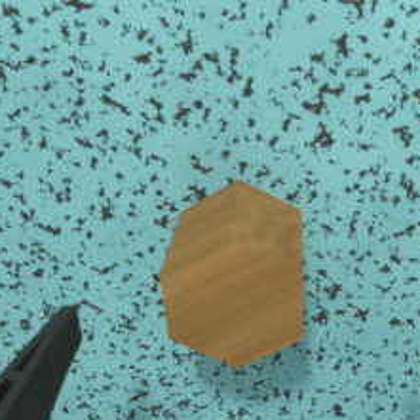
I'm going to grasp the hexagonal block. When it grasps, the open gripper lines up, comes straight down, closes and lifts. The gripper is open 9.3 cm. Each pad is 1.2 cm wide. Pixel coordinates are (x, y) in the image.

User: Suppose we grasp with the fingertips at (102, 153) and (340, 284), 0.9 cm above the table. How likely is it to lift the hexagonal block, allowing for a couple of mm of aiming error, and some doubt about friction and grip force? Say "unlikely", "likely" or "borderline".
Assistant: likely
